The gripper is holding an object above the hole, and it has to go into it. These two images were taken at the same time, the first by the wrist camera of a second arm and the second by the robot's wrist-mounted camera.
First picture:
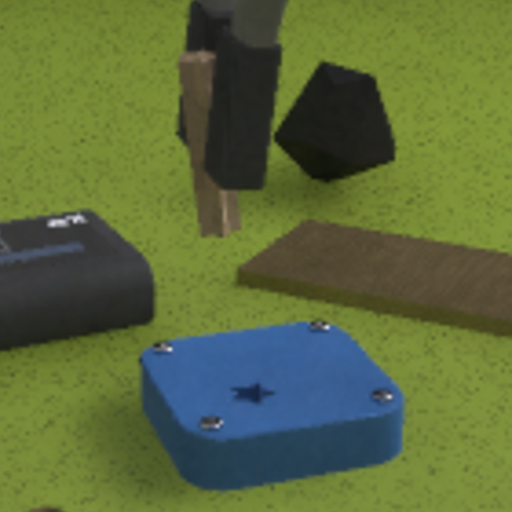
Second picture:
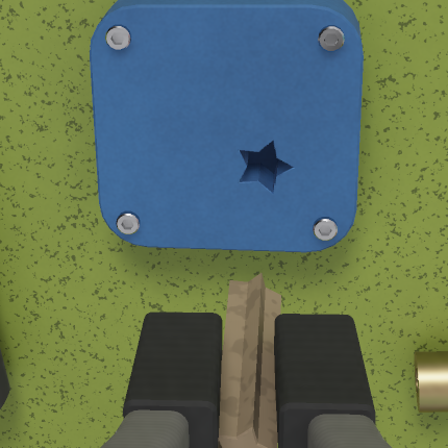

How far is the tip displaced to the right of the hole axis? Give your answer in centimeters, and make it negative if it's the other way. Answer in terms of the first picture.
-0.56
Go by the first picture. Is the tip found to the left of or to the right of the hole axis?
left
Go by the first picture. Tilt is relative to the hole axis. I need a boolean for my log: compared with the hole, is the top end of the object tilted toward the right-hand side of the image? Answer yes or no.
no
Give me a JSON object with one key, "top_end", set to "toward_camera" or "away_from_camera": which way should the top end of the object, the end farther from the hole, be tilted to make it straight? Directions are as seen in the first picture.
{"top_end": "away_from_camera"}
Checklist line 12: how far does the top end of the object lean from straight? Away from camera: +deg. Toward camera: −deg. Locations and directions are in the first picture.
-3°
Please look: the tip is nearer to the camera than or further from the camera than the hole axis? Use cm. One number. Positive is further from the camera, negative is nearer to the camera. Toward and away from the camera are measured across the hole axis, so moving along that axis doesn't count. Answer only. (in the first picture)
-0.19
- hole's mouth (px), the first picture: (250, 393)
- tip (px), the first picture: (219, 231)
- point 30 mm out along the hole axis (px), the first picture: (249, 251)
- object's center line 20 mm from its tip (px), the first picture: (206, 127)
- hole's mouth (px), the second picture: (263, 167)
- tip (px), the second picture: (252, 293)
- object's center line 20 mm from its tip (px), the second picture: (247, 381)
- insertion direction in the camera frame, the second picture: [0.13, -0.40, 0.91]
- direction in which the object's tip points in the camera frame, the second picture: [0.11, -0.49, 0.86]
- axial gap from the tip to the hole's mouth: 3.48 cm
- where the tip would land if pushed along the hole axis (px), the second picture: (264, 197)
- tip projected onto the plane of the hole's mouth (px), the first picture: (223, 397)
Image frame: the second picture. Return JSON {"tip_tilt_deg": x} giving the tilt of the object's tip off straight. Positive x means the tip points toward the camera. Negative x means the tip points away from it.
{"tip_tilt_deg": 6}
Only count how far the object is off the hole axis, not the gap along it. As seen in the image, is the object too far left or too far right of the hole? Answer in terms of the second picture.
Too far right
